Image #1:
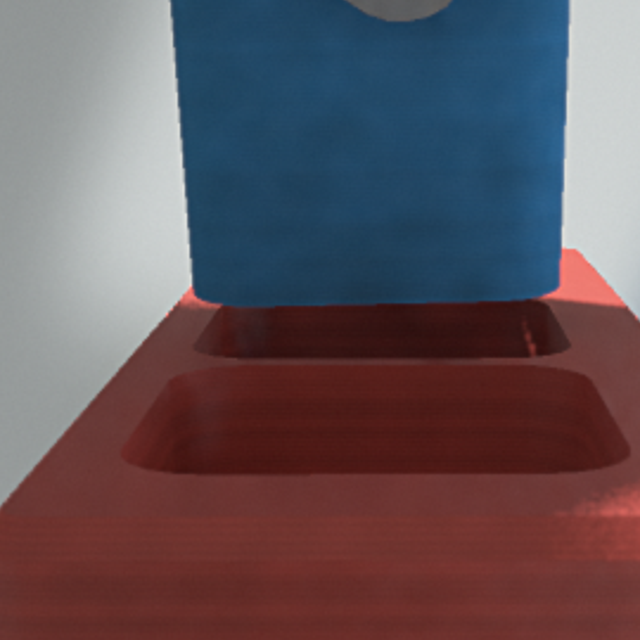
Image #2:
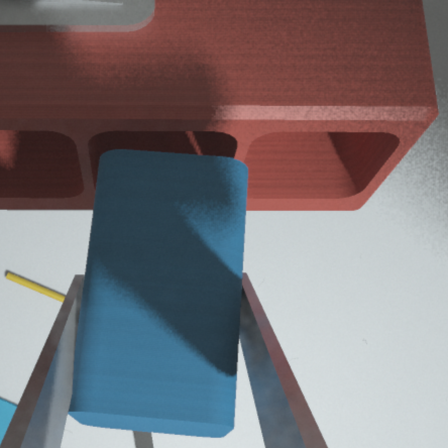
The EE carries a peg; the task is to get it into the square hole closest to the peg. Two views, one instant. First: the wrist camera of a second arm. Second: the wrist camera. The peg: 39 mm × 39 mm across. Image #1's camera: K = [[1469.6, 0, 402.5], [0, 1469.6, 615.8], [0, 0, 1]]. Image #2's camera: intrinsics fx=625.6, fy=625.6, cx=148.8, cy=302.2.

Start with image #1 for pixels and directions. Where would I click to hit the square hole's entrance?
(383, 323)
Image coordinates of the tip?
(374, 259)
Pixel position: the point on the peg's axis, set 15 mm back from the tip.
(371, 121)
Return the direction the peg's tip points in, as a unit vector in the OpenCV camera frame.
[0.01, 0.89, 0.45]
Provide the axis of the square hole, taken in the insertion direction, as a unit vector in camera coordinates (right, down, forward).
[0.00, 0.93, 0.36]
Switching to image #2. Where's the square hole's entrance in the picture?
(161, 168)
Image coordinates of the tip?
(172, 188)
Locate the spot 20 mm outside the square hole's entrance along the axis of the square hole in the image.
(161, 233)
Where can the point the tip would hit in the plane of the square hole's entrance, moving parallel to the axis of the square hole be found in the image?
(172, 166)
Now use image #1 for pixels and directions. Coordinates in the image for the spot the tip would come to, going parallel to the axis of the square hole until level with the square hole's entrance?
(375, 319)
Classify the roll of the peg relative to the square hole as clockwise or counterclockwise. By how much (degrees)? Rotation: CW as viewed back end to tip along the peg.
2° counterclockwise
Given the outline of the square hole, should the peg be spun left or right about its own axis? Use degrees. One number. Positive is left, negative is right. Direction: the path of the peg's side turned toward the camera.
2
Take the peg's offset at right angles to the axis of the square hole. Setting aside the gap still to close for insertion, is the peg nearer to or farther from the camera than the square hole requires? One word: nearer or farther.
farther
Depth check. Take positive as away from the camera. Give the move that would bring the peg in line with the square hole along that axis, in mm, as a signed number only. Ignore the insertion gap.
-3.1
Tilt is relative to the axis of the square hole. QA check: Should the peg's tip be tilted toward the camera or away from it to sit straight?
The tip should be tilted 6° toward the camera.
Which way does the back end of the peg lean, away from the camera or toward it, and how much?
Toward the camera, 6 degrees.
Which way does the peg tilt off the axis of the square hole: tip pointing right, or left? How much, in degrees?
1° right
